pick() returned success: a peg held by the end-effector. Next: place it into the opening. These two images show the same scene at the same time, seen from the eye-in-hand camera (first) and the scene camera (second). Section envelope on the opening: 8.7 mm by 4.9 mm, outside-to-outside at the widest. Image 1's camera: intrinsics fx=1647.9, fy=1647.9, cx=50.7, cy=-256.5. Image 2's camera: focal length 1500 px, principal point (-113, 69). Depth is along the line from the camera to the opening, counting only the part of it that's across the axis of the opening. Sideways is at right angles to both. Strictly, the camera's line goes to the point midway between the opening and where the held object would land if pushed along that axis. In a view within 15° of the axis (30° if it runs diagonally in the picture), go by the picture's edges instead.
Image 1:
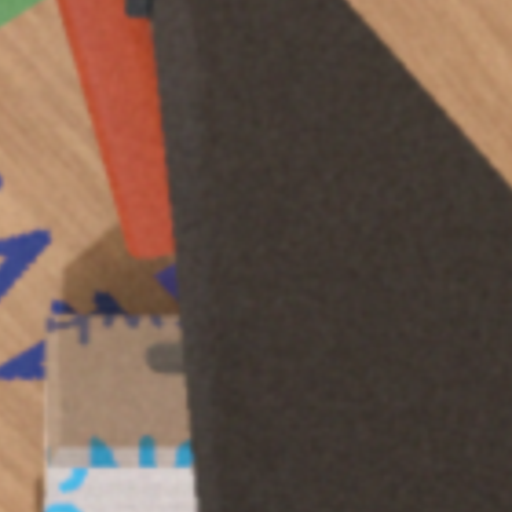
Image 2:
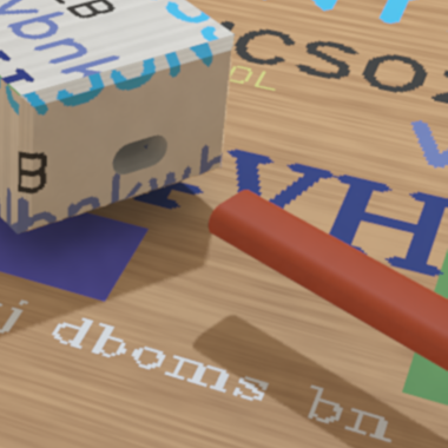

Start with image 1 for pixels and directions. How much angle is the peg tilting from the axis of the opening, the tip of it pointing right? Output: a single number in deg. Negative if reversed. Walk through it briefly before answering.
Tip at (166, 241)
20 mm back along its center line: (122, 84)
If it were straight, that would be at (174, 81)
The difference has a component of 50.9 px left
At about 10.02 px/mm, that's 50.9 / 10.02 = 5.1 mm
Its back end leans asin(5.1 / 20) = 15° that way, so its tip points right
Answer: +15
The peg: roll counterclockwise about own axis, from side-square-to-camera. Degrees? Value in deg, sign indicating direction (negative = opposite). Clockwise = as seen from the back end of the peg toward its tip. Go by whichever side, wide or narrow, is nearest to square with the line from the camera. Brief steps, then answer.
Across its tip, its midline runs from (128, 249) to (204, 234)
Square to the camera, that would run from (128, 252) to (203, 231)
So it's rolled about 6° clockwise
Answer: -6
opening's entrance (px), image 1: (183, 357)
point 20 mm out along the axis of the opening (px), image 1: (191, 208)
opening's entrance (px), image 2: (140, 154)
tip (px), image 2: (228, 210)
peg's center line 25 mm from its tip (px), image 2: (401, 308)
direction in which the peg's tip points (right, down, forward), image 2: [-0.64, -0.39, 0.66]
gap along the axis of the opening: 15.8 mm
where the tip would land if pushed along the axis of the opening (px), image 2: (155, 149)
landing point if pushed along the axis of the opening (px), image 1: (160, 358)
